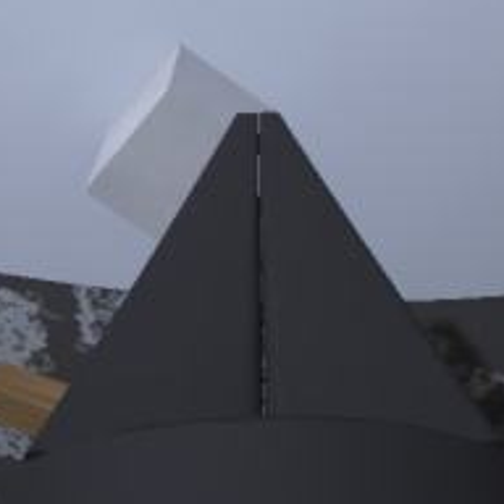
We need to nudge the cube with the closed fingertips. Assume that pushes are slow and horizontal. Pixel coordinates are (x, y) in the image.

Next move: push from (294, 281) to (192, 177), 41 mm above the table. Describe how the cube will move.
It slides along with almost no turn.
